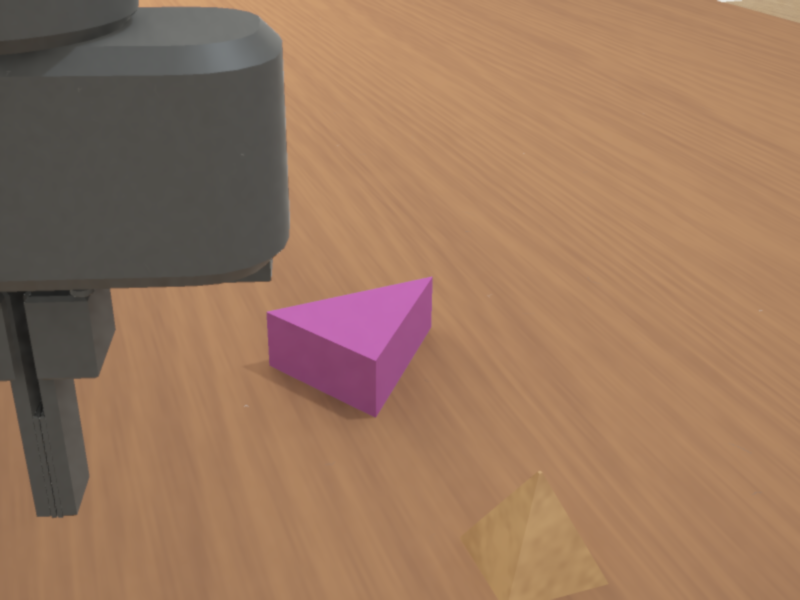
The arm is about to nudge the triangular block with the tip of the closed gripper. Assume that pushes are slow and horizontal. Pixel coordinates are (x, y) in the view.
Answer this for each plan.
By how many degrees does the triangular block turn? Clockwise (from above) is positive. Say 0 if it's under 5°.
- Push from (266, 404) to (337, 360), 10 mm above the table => 0
